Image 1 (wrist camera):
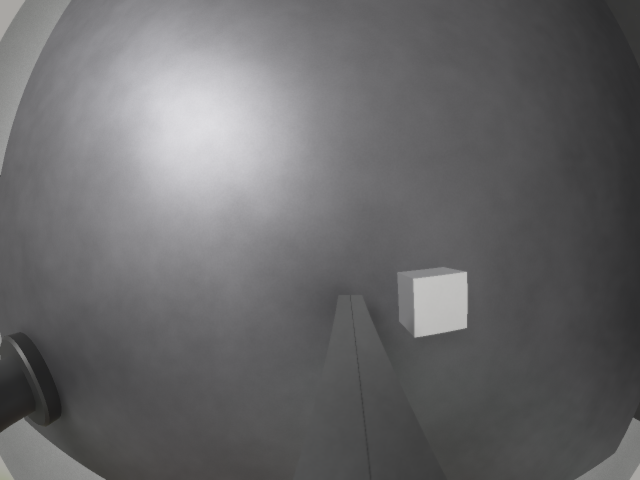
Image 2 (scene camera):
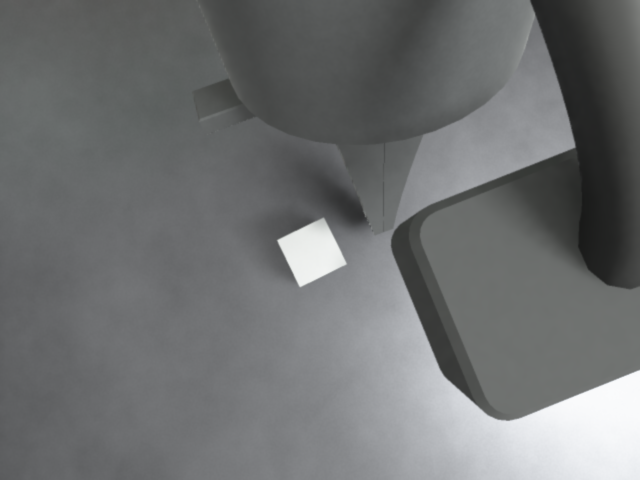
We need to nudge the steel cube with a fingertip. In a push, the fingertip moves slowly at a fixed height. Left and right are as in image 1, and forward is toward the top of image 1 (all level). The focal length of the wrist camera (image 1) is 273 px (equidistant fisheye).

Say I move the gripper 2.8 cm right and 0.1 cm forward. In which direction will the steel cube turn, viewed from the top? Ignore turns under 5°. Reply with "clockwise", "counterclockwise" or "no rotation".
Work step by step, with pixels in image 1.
The push goes from (349, 303) to (410, 299).
In image 1, it goes mostly right.
The center of mass is at (431, 299).
The push's line passes through the center of mass.
Pushing right, through the center of mass, slides it with almost no turn.
Answer: no rotation

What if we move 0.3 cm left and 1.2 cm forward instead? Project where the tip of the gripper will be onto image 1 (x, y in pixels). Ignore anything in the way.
(343, 275)

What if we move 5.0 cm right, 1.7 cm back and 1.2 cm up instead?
(462, 341)
